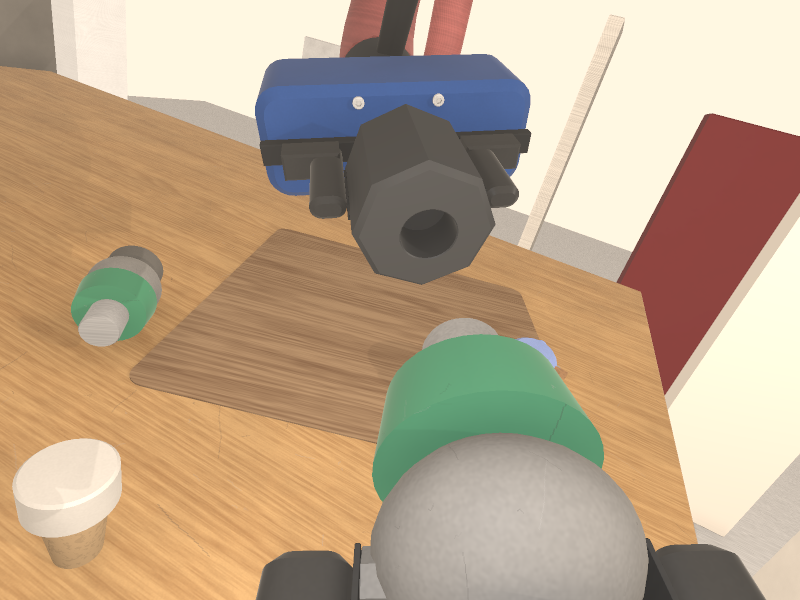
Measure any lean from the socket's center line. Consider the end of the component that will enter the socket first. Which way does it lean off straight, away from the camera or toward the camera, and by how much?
Away from the camera, 11°

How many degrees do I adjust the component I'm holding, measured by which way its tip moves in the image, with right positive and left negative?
-4°

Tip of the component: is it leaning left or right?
Right.

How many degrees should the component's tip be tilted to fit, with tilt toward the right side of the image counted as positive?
-4°

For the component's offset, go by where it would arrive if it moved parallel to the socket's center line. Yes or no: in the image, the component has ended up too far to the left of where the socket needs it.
Yes

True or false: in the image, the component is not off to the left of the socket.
False

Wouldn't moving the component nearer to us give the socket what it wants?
No

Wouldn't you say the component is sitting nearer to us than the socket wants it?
Yes

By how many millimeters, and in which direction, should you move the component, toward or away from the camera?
4.5 mm away from the camera
